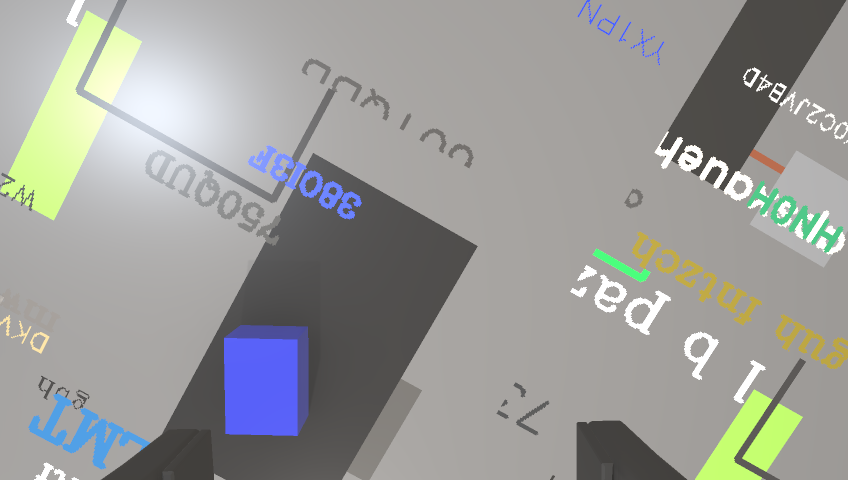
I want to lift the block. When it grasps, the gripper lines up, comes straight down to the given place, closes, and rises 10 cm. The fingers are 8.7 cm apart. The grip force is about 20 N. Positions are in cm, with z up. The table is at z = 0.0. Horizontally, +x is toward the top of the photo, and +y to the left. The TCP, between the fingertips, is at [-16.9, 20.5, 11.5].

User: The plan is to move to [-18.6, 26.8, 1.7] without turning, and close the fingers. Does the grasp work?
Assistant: Yes.
